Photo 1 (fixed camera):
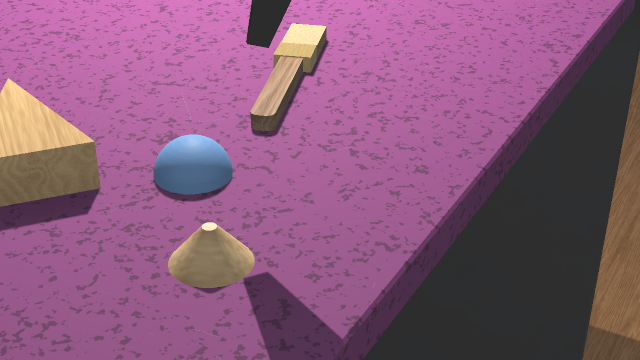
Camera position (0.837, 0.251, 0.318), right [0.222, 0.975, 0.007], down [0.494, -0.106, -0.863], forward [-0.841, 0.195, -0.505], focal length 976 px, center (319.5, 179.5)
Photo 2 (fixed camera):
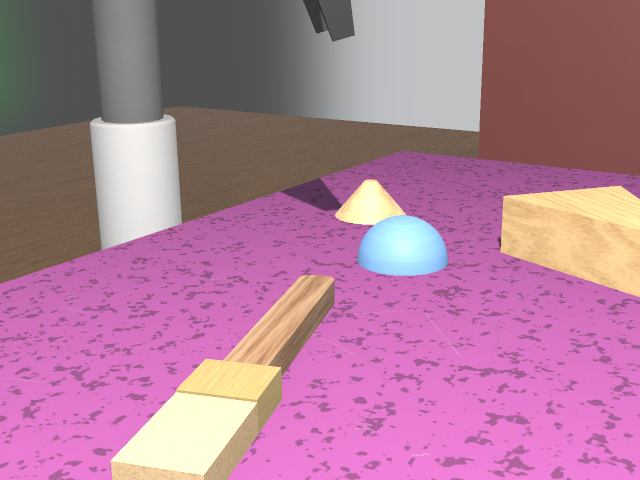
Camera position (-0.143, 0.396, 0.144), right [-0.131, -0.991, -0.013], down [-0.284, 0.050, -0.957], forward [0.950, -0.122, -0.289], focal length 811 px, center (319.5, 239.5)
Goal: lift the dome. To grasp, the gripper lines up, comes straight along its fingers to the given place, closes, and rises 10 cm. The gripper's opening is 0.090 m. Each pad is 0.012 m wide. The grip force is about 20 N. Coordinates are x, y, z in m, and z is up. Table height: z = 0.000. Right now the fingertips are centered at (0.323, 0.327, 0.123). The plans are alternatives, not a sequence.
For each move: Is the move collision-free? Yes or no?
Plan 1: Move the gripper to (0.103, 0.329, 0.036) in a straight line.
Yes
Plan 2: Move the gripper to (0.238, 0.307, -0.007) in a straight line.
No
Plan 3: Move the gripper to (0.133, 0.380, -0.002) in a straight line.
No
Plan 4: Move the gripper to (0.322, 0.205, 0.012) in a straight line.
No
